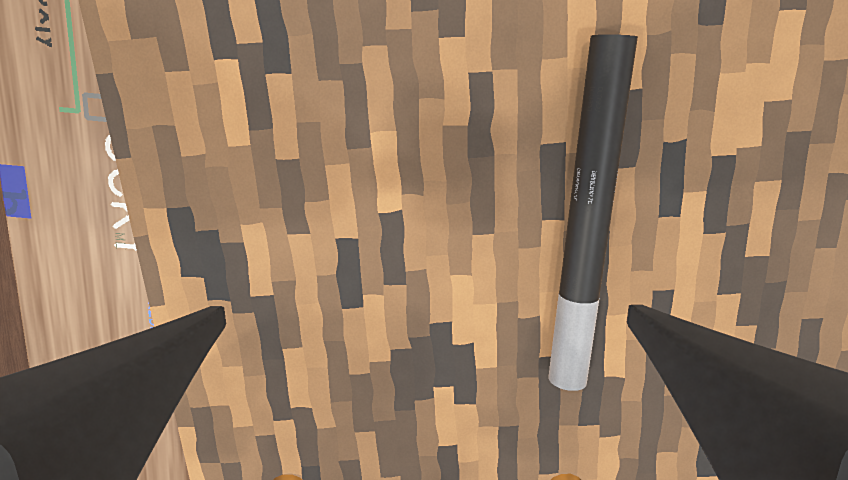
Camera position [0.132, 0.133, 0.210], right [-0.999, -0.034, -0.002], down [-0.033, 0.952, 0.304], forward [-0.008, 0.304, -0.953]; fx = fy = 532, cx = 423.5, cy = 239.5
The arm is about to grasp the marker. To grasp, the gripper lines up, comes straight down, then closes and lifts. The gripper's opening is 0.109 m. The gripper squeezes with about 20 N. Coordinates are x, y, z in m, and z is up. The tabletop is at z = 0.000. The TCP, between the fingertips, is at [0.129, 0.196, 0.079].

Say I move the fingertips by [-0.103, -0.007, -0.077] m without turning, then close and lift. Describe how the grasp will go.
It's held firmly, and lifts cleanly.
